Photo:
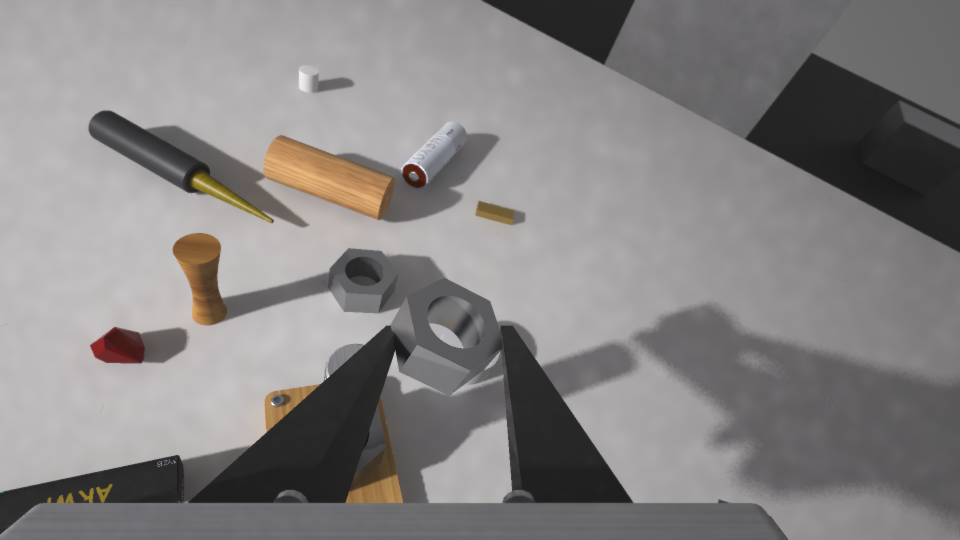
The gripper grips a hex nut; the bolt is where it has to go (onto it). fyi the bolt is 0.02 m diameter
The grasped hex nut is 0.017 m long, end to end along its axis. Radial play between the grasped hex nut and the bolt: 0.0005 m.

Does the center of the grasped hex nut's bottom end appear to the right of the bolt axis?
Yes

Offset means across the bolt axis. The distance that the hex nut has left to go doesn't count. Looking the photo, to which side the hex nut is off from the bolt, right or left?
Right

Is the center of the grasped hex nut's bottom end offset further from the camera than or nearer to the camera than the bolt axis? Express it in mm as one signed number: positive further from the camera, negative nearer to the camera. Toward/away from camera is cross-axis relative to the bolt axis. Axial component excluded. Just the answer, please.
13.1

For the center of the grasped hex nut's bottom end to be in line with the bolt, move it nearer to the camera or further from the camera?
Nearer

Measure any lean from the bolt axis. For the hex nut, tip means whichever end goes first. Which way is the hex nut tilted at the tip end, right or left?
Left

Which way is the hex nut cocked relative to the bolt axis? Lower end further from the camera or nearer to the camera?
Nearer

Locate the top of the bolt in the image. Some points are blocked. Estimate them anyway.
[355, 367]

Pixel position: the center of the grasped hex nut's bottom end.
[437, 348]

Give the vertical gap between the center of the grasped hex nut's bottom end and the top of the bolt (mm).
4.2 mm

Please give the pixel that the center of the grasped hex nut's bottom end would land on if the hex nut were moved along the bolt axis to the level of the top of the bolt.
[435, 354]

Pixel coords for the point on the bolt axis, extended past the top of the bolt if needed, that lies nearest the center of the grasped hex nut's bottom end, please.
[356, 360]

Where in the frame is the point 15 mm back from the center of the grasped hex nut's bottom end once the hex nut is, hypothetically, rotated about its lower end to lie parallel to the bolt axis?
[446, 324]

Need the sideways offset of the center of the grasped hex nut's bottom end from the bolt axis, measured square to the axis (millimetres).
28.2 mm
